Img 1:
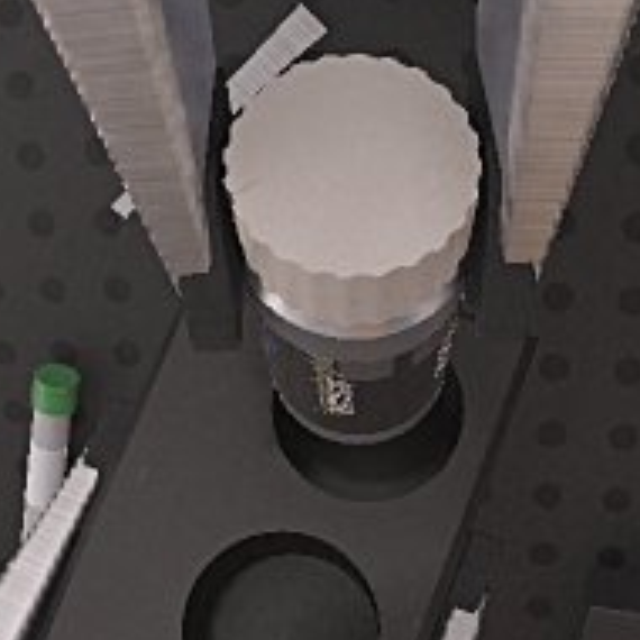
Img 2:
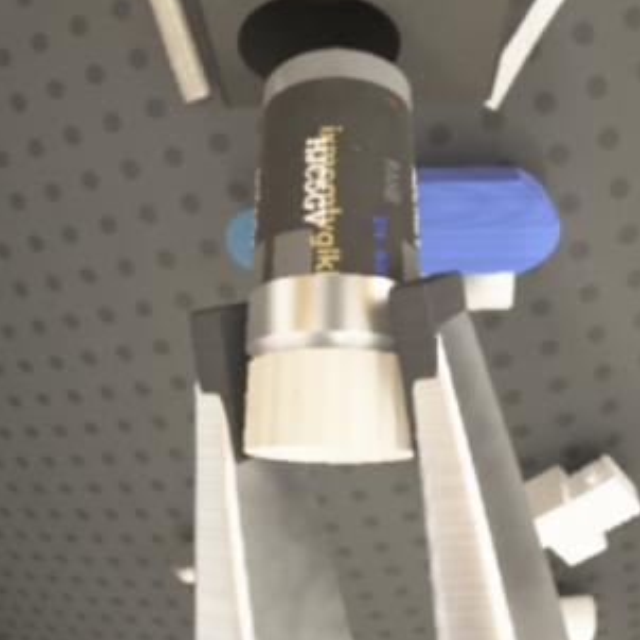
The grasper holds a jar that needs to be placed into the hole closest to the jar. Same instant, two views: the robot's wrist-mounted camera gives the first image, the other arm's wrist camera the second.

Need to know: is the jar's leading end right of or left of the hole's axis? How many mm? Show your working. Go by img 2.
Leading end at (337, 85), hole at (318, 47)
Gap along the axis ≈ 5.0 mm
Pushed straight in, it lands at (337, 62)
Its miss has a component of 18.8 px right
Scale that way ≈ 5.94 px/mm
Offset = 18.8 / 5.94 = 3.2 mm
Answer: Right, 3.2 mm

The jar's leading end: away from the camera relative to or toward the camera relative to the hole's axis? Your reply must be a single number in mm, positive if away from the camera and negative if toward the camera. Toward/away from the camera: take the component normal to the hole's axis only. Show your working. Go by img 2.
Img 2: leading end at (337, 85), hole at (318, 47)
Img 1: leading end at (358, 363), hole at (367, 407)
Let g be the gap along the axis, d the offset away from img 2's camera, and s the offset to the right in img 2
s ≈ 3.2 mm
In img 2 it looks 6.4 mm out along the axis: 0.78 g + 0.63 d - 0.01 s = 6.4
In img 1 it looks 6.2 mm out along the axis: 0.27 g + 0.88 d + 0.4 s = 6.2
Solving: g = 5.0 mm, d = 4.1 mm
Answer: 4.1
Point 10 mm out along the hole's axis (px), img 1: (367, 386)
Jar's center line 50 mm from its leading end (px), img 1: (354, 202)
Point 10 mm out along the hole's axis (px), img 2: (317, 96)
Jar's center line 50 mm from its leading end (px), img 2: (333, 392)
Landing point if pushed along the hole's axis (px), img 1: (358, 374)

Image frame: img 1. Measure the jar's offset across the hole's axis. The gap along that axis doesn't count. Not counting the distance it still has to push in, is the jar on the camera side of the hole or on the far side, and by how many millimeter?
On the far side, 5.0 mm.

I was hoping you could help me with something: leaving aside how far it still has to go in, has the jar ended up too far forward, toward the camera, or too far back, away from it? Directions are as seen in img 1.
back
